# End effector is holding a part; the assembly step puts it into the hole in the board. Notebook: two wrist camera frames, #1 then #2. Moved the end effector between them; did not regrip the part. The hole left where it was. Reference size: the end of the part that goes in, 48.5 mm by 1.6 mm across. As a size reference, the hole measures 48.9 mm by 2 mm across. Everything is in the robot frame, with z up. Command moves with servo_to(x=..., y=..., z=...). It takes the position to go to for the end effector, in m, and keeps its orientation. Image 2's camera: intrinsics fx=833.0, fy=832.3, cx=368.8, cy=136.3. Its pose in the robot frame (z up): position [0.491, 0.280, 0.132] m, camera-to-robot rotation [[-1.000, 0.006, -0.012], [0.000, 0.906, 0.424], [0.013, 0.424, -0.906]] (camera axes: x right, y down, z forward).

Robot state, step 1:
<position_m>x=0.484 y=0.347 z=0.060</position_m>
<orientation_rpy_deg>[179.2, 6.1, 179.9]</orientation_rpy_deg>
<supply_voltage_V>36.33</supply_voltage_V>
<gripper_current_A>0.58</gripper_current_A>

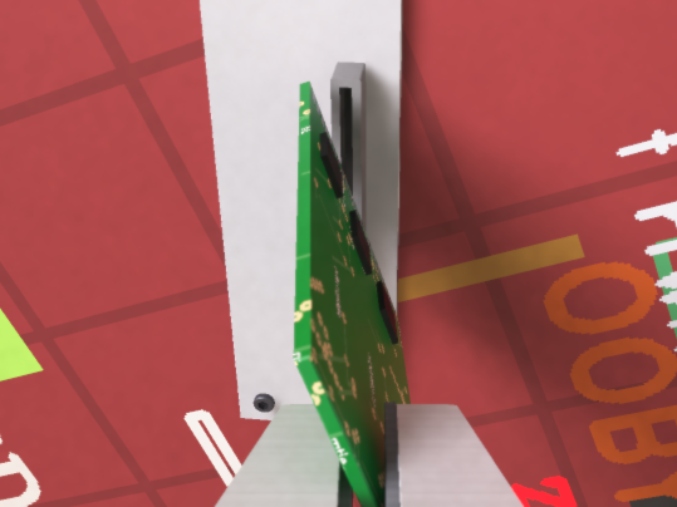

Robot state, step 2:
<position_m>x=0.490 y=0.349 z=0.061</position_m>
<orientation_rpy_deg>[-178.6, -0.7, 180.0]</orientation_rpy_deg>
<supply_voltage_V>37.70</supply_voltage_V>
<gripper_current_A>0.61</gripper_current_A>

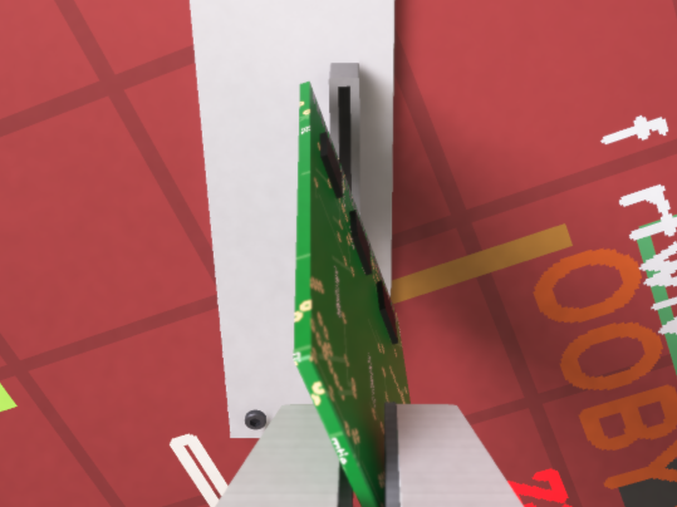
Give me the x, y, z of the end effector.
x=0.490 y=0.349 z=0.061
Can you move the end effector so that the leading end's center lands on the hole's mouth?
servo_to(x=0.491, y=0.352, z=0.059)
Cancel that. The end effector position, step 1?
x=0.484 y=0.347 z=0.060
